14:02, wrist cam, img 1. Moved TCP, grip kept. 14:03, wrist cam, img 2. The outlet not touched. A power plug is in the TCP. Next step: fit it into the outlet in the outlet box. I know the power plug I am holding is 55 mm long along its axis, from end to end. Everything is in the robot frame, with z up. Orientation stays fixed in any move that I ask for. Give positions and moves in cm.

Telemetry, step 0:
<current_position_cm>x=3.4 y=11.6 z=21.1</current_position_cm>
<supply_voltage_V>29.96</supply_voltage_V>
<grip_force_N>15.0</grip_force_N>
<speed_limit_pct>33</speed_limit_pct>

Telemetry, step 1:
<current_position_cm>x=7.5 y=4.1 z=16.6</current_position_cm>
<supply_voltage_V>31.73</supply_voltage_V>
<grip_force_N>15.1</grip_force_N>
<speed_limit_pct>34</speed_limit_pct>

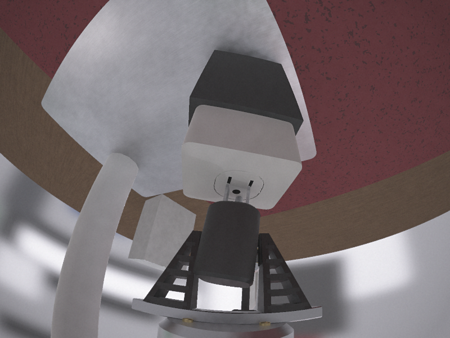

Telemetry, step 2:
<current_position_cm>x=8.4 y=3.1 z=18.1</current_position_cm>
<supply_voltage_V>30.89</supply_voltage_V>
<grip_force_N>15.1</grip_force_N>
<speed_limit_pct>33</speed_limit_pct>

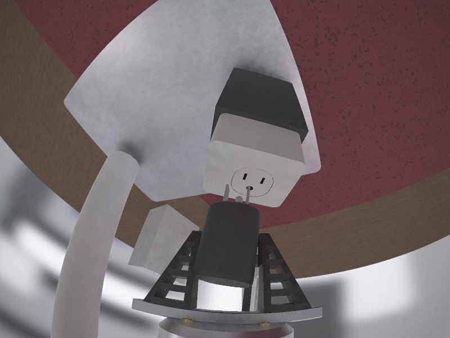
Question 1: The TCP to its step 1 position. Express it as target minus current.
x=-0.9 y=1.0 z=-1.5
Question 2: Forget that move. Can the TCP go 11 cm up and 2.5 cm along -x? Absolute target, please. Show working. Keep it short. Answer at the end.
Now at x=8.4 y=3.1 z=18.1
Move by x=-2.5 y=0.0 z=11.0
x: 8.4 - 2.5 = 5.9
y: 3.1 + 0.0 = 3.1
z: 18.1 + 11.0 = 29.1
=> x=5.9 y=3.1 z=29.1
